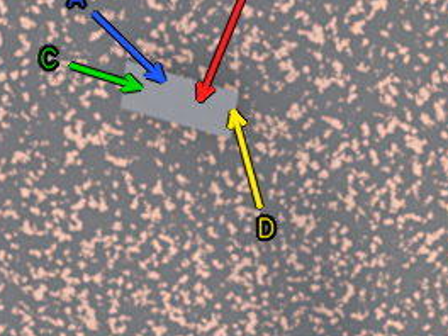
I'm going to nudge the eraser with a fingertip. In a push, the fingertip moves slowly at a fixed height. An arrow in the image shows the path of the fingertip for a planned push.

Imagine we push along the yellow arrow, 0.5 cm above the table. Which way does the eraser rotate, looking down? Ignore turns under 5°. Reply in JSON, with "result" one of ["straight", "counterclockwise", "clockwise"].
{"result": "counterclockwise"}
